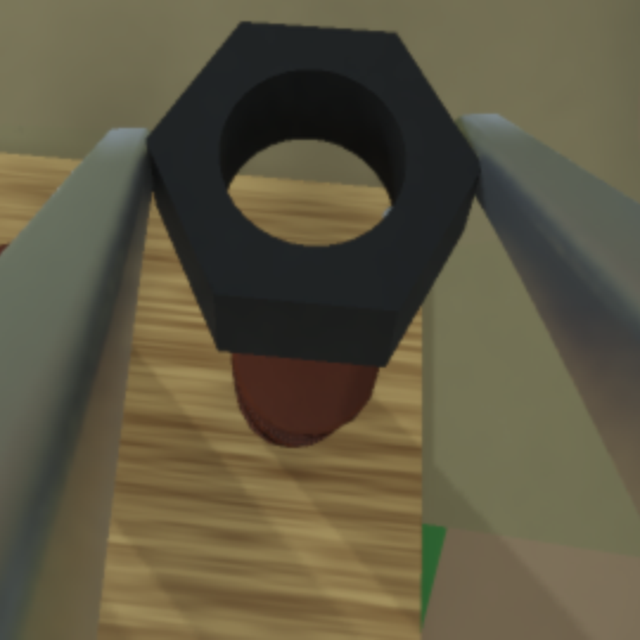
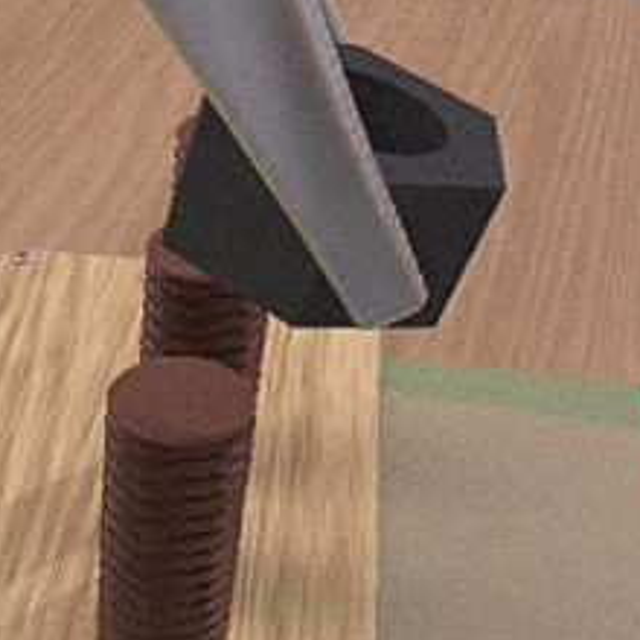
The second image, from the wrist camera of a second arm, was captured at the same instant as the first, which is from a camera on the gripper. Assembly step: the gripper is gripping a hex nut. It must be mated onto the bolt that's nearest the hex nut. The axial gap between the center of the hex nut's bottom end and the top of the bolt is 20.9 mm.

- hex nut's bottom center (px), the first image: (307, 218)
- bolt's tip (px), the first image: (306, 349)
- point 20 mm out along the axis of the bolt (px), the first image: (313, 332)
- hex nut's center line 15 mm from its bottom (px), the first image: (311, 161)
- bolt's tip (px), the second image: (181, 395)
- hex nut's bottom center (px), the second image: (300, 248)
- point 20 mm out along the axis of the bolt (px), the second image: (193, 252)
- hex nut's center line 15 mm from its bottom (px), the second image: (350, 125)
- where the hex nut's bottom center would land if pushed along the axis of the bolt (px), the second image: (278, 399)
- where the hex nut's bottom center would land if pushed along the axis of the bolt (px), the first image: (301, 248)

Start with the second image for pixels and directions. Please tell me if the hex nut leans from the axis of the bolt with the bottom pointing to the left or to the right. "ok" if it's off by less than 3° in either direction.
left

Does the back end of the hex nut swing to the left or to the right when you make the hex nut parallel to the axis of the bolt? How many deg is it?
left, 13°

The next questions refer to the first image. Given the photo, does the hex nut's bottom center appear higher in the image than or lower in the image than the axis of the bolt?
higher

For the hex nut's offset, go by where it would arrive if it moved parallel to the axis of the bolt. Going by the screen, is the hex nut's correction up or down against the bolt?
The correction is down on the screen.
